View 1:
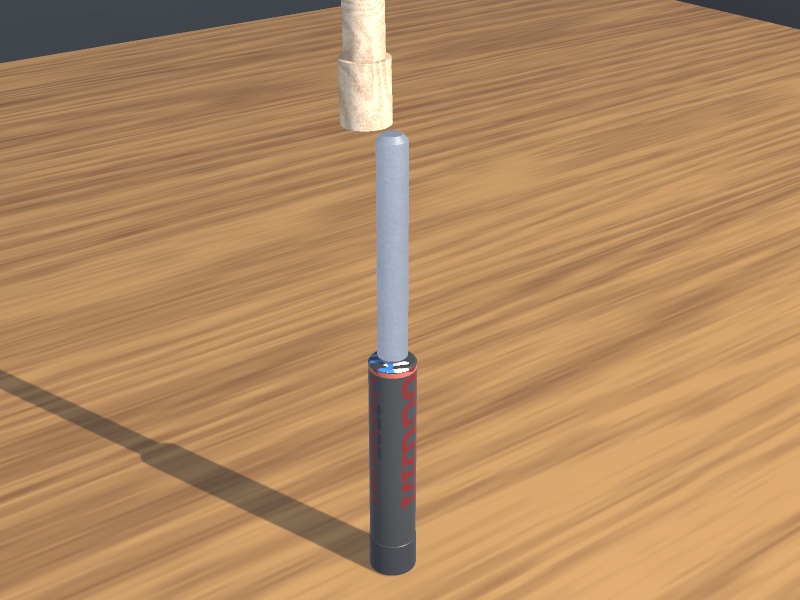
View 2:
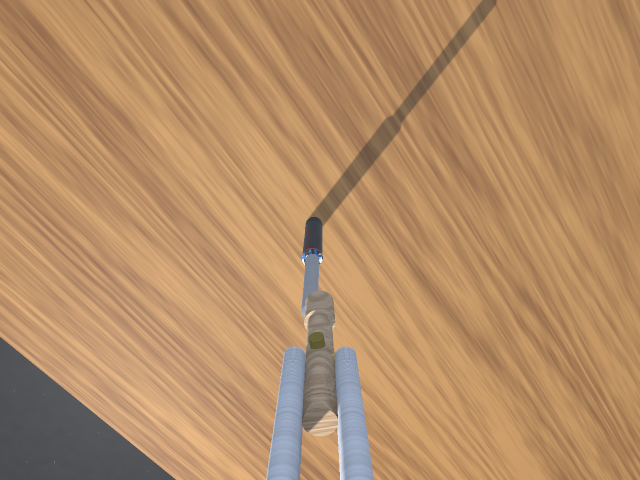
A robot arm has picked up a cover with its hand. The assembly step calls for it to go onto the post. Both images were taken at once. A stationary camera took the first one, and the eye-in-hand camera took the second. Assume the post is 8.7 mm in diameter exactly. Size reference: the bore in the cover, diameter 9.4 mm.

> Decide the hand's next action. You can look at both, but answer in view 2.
Move the cover 5 mm to the left and 7 mm away from the viewer. Then push it straight on.
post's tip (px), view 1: (392, 133)
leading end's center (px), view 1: (366, 124)
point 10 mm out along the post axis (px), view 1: (392, 95)
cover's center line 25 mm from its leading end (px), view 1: (363, 28)
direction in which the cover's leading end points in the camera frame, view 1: [0.02, 0.89, 0.45]
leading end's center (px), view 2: (319, 302)
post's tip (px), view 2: (309, 313)
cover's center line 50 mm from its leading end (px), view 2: (319, 373)
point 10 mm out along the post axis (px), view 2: (309, 325)
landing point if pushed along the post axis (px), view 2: (319, 301)
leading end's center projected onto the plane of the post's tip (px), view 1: (366, 127)
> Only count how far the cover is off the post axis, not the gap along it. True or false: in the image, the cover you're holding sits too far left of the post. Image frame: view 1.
True
